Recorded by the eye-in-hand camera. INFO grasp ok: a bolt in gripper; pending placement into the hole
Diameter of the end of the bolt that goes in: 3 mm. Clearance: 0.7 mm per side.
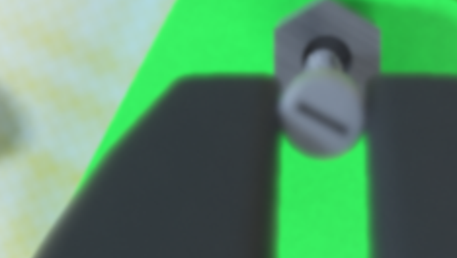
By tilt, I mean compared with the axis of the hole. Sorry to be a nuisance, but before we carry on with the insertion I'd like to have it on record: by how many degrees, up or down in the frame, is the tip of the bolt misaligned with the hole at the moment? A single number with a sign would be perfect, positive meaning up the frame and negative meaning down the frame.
+3°
